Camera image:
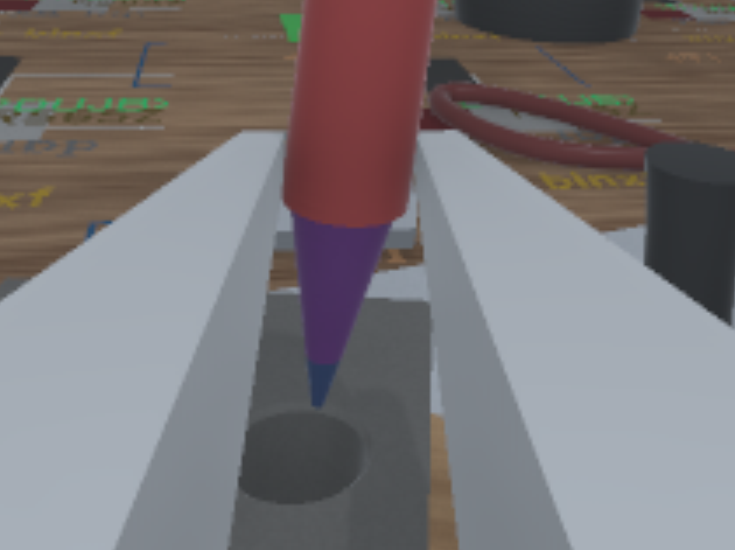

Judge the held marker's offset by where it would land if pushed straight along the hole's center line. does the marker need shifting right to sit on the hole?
no

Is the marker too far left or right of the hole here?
right

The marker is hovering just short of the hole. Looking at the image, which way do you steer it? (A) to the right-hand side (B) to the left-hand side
B

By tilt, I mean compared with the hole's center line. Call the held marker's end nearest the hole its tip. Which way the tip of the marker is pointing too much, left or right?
It points too much to the left.

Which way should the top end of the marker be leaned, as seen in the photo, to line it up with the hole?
Left

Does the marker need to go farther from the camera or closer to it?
Closer to the camera, by 2 mm.

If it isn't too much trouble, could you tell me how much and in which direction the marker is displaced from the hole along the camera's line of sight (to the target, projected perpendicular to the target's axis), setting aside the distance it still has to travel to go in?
2 mm away from the camera
